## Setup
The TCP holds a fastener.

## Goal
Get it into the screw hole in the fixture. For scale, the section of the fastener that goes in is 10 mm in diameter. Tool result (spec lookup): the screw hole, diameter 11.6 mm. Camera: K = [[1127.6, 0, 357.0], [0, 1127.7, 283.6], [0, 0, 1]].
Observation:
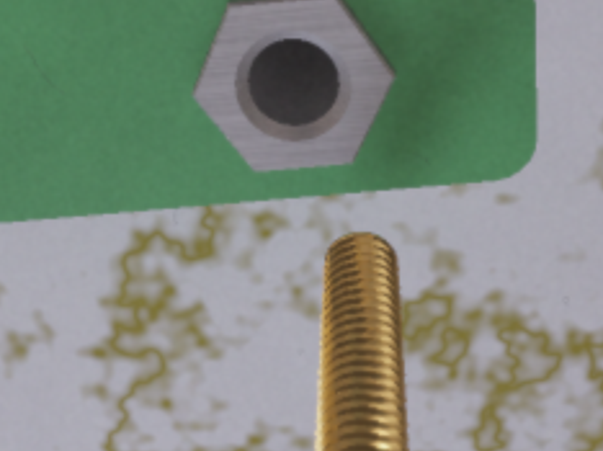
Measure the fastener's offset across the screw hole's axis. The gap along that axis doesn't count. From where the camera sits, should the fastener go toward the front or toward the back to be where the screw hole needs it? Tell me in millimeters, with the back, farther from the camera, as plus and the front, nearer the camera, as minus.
-22 mm

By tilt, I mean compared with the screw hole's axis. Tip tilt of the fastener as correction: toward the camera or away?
As correction, the tip should be tilted 5° away from the camera.

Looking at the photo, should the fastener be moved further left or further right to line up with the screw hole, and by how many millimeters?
Further left, 10 mm

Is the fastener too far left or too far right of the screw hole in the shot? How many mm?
Right, 10 mm
